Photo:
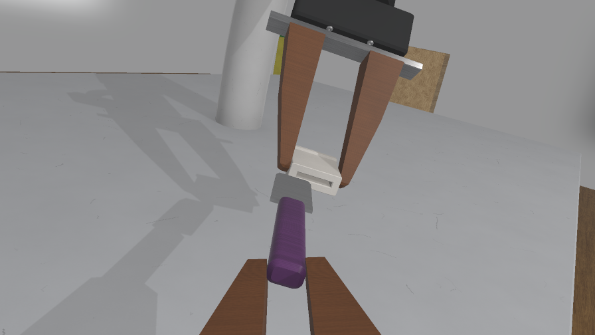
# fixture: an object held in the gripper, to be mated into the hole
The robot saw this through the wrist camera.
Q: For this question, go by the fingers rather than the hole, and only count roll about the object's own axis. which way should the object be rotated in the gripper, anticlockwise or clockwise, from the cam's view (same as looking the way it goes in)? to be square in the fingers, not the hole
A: anticlockwise
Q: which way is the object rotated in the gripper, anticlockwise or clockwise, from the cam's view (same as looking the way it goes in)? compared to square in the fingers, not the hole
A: clockwise
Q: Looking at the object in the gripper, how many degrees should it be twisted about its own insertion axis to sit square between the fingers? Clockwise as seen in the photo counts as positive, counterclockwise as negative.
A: -18°
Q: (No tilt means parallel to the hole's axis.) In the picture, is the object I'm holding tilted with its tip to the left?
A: No
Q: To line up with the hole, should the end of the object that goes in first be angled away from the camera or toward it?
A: toward
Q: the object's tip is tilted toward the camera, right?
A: no
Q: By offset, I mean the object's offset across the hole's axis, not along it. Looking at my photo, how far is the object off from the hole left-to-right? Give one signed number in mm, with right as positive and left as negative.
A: -14 mm
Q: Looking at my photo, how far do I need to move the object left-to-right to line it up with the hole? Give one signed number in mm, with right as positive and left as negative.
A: +14 mm
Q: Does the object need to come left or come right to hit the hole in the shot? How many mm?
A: Right, 14 mm
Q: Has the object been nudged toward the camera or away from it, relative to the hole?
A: Toward it
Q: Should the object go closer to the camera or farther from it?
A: Farther
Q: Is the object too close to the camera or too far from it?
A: Too close
